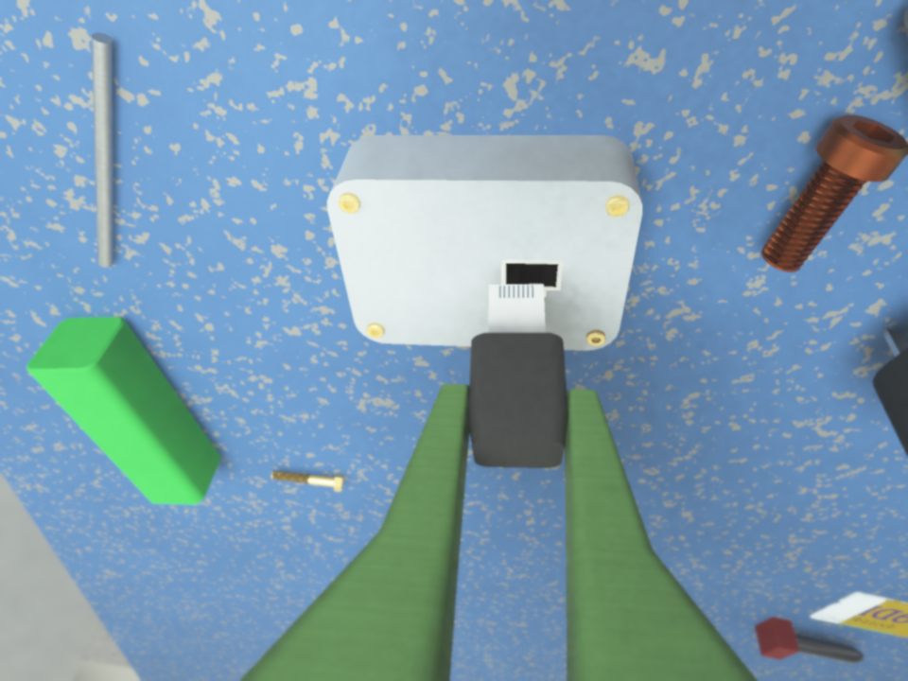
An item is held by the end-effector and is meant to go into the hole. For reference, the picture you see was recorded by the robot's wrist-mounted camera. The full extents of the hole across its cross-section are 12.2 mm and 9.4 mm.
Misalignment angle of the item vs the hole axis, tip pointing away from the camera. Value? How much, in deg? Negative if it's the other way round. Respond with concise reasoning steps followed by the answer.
If it were straight, the item would be seen about 42° from end-on
It's seen about 51° from end-on
Its back end leans 51 - 42 = 9° away from the camera, so its tip points towards the camera
Answer: -9
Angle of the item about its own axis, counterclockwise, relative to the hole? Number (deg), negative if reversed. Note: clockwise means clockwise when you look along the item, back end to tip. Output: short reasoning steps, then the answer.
Across its tip, its midline runs from [489, 293] to [542, 293]
Matched to the hole, that would run from [489, 293] to [542, 293]
So it's rolled about 0°
Answer: 0
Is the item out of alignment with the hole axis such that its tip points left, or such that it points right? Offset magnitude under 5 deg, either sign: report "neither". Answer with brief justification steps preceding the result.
Tip at [515, 293]
30 mm back along its center line: [517, 414]
If it were straight, that would be at [511, 400]
The difference has a component of 6.7 px right
At about 5.31 px/mm, that's 6.7 / 5.31 = 1.3 mm
Its back end leans asin(1.3 / 30) = 2° that way, so its tip points left
Answer: neither
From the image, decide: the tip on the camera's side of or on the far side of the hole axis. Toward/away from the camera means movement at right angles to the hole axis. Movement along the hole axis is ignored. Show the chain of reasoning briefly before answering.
Tip at [515, 293], hole at [531, 275]
Gap along the axis ≈ 11.0 mm
Pushed straight in, it lands at [517, 262]
Its miss has a component of 12.7 px towards the camera
Scale that way ≈ 3.32 px/mm
Offset = 12.7 / 3.32 = 3.8 mm
Answer: camera's side
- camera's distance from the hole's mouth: 14.6 cm
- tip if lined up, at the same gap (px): [530, 306]
